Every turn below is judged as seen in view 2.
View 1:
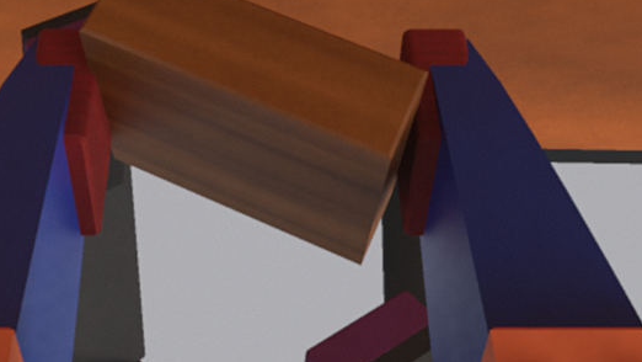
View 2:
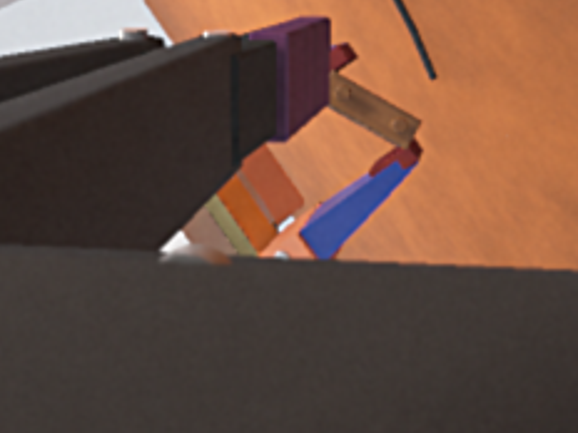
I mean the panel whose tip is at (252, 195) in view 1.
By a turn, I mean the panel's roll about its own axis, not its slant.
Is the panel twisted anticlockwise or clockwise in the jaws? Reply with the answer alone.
Anticlockwise
